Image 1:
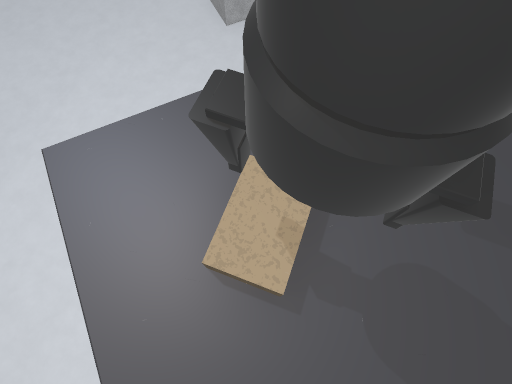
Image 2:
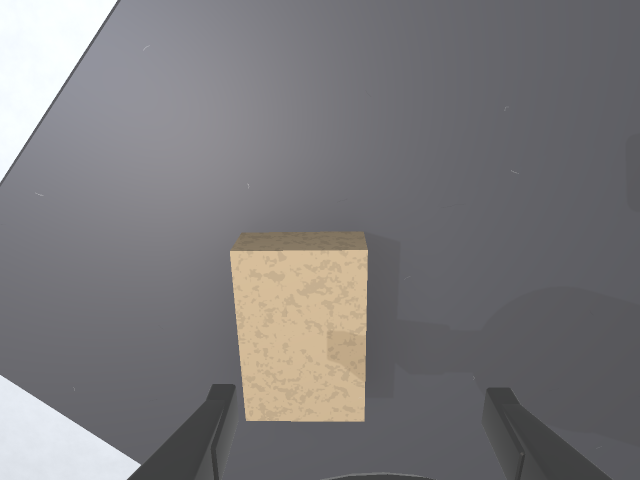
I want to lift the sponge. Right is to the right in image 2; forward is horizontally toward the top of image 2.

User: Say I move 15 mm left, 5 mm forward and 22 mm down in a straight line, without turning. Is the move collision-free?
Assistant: Yes
